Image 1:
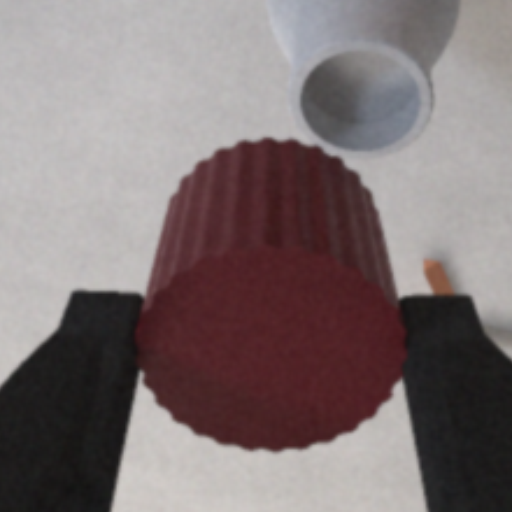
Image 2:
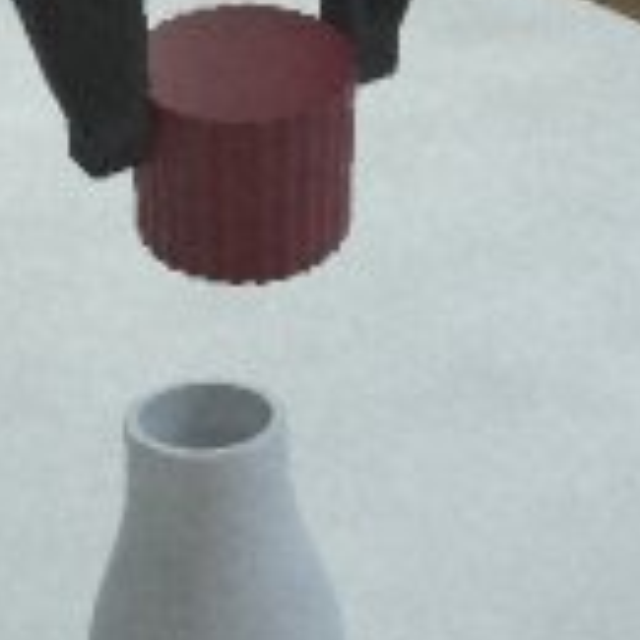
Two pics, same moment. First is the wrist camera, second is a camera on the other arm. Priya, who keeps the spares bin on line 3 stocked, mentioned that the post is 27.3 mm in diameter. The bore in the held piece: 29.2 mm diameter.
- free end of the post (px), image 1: (360, 103)
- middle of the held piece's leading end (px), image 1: (272, 236)
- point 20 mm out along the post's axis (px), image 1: (357, 170)
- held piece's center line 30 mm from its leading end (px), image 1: (271, 357)
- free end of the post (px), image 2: (205, 415)
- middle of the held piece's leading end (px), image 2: (243, 218)
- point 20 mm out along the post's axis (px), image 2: (199, 306)
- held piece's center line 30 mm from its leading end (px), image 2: (242, 62)
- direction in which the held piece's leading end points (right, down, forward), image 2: [-0.01, 0.70, 0.71]
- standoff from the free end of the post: 2.93 cm
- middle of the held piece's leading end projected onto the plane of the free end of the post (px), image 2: (248, 376)
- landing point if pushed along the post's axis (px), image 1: (289, 130)
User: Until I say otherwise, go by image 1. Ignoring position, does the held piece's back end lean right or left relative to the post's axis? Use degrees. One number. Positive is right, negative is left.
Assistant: 5
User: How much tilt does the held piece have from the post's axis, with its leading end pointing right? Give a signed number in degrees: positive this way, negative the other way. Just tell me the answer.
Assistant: -5
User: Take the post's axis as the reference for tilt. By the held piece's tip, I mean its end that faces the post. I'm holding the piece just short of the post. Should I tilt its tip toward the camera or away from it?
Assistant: Toward the camera.
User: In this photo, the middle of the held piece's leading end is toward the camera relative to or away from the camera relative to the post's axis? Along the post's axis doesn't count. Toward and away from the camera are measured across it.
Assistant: away
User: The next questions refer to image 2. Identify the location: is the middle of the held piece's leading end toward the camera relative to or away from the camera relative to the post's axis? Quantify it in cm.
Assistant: away, 1.29 cm
